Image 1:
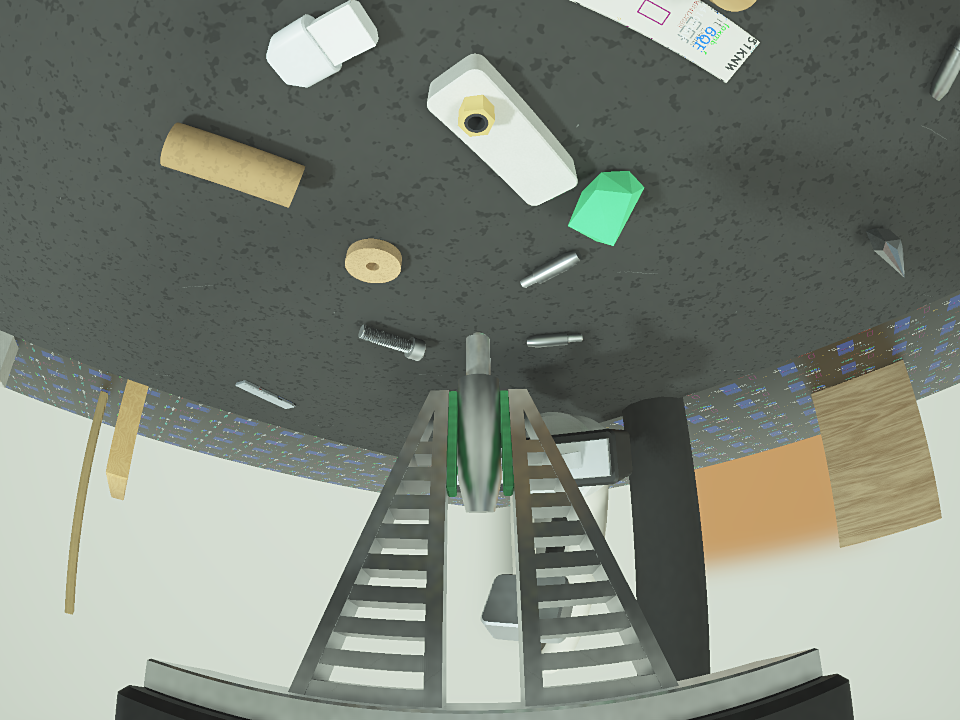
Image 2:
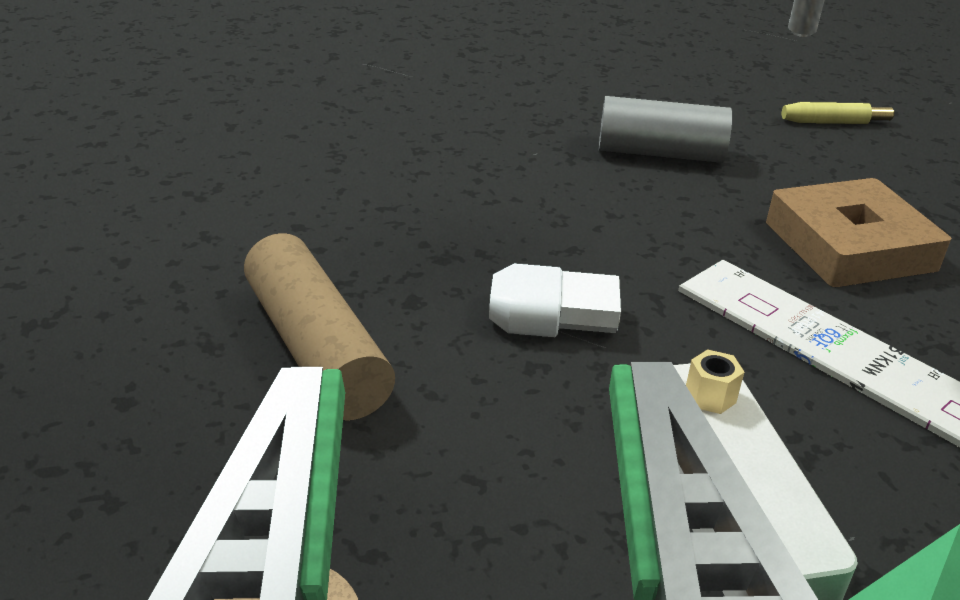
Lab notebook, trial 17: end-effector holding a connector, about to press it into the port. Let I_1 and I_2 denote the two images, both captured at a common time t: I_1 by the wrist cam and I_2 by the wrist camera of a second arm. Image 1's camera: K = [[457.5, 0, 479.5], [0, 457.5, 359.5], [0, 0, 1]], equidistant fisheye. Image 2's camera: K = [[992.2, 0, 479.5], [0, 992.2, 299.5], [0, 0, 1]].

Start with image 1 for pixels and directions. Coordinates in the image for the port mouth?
x=476, y=123

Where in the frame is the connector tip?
x=477, y=336

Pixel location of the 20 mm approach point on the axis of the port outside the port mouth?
x=476, y=157

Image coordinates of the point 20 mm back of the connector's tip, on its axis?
x=479, y=420

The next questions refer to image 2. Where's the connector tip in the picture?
x=801, y=32

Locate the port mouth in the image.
x=717, y=365

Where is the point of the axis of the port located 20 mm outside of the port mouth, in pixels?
x=733, y=300

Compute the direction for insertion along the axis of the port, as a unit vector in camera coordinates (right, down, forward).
[-0.05, 0.81, 0.58]

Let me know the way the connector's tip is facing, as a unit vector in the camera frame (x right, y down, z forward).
[-0.03, 0.77, 0.64]

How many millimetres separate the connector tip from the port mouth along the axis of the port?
85.0 mm

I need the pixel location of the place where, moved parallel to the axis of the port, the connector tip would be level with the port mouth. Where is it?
x=720, y=366

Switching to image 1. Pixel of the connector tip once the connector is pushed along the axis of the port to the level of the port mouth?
x=478, y=123

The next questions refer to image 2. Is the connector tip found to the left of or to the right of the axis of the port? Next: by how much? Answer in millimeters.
0.6 mm right

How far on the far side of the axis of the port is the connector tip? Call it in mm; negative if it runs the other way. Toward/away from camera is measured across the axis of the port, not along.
-0.2

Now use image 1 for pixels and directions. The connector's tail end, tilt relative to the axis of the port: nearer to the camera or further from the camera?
further

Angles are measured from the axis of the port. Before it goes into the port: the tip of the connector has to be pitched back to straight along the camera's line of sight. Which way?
Away from the lens
